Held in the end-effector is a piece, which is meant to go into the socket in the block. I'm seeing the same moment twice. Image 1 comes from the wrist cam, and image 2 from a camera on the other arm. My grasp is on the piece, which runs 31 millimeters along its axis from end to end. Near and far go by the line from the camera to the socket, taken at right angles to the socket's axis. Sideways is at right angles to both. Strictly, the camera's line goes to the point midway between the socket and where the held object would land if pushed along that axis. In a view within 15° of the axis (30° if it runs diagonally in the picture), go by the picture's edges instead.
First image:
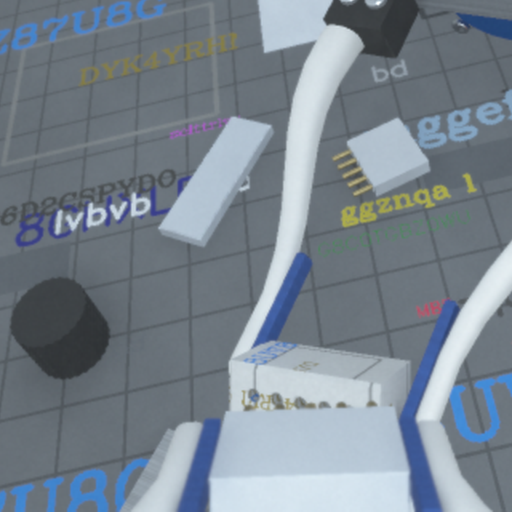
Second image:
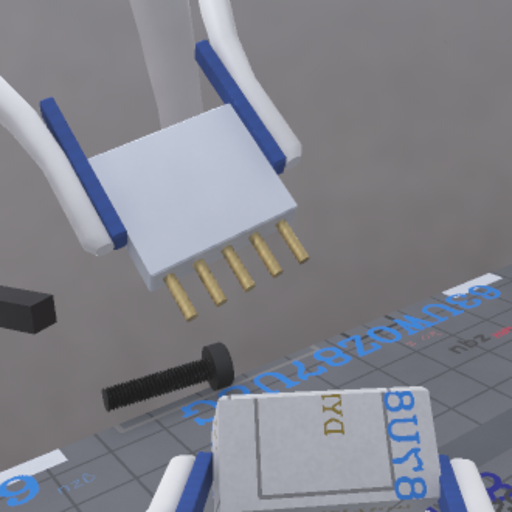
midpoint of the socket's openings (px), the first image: (299, 404)
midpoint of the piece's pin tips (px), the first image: (310, 408)
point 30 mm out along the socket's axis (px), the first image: (209, 464)
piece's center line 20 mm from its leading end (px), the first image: (310, 461)
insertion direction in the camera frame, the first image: [0.42, 0.03, 0.90]
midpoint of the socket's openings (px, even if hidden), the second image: (319, 400)
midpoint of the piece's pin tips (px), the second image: (250, 288)
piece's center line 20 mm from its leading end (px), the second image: (190, 189)
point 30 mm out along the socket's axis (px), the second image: (305, 224)
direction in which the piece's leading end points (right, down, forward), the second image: [0.54, 0.74, -0.41]
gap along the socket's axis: 16 mm
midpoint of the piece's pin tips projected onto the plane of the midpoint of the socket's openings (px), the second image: (254, 392)
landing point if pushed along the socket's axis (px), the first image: (351, 380)
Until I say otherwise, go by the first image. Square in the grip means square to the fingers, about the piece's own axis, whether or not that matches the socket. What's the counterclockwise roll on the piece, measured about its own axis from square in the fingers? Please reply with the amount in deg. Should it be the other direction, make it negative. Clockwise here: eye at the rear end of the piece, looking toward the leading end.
1
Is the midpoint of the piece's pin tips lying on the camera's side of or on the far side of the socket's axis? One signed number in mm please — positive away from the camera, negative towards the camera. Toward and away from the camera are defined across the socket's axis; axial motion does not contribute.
-12
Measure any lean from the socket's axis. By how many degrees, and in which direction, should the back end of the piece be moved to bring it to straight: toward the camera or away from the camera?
22°, away from the camera
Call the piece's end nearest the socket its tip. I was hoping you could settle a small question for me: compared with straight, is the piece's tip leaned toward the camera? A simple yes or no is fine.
No
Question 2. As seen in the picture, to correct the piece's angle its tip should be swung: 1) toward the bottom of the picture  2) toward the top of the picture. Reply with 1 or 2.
1
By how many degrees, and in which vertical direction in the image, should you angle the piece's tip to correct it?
17° down
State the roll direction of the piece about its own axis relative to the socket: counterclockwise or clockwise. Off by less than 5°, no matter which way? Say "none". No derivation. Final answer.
none
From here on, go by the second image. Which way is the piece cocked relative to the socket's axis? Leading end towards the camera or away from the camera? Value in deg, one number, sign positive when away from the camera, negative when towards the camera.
3
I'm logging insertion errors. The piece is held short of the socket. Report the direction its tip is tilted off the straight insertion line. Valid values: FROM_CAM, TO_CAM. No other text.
FROM_CAM
